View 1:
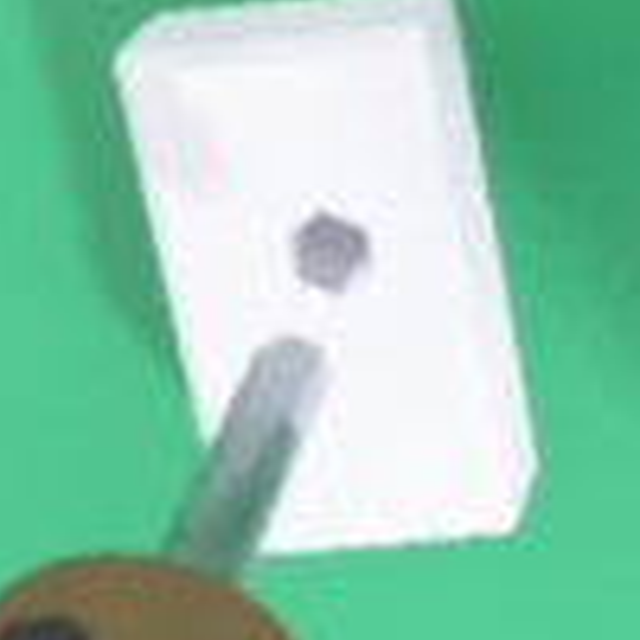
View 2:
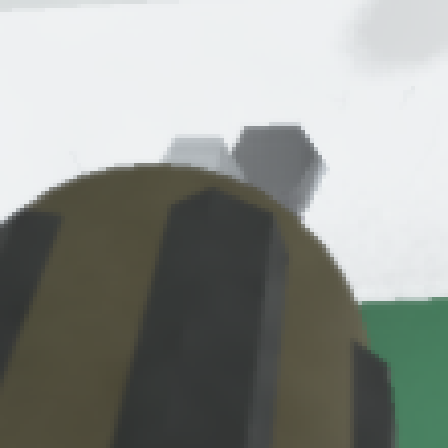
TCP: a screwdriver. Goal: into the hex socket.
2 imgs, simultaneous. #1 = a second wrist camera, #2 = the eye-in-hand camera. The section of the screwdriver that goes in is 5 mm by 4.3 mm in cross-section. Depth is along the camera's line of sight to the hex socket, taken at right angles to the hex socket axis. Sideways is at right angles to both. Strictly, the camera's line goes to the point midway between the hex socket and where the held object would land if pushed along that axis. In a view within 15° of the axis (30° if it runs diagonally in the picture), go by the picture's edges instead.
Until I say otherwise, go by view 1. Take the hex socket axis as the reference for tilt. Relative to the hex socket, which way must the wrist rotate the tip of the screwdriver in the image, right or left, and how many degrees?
Right, 4 degrees

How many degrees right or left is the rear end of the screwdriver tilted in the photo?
4° right.

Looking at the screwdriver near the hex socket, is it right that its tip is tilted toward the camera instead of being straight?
Yes

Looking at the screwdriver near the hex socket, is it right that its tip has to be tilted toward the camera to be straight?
No

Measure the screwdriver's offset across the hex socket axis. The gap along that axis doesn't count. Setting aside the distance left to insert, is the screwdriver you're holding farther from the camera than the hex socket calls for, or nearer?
Farther

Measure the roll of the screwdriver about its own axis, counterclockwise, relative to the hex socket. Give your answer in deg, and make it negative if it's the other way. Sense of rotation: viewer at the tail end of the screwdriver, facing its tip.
-4
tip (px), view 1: (293, 363)
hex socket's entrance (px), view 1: (329, 253)
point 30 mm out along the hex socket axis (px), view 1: (205, 448)
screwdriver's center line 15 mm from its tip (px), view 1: (238, 488)
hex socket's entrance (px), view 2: (274, 171)
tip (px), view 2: (198, 176)
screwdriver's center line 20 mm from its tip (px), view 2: (177, 272)
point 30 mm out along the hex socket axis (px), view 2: (322, 316)
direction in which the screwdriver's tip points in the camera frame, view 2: [0.10, -0.19, 0.98]
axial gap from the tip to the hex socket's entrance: 6.8 mm
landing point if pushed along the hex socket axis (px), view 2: (192, 148)
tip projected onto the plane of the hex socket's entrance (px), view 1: (318, 322)

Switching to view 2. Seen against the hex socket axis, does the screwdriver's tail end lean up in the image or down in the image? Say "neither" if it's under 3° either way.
neither

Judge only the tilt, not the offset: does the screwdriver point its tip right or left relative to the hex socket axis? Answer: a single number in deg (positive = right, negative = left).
+6

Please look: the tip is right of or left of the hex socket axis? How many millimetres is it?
4.5 mm left

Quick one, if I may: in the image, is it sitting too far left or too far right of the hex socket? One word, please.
left
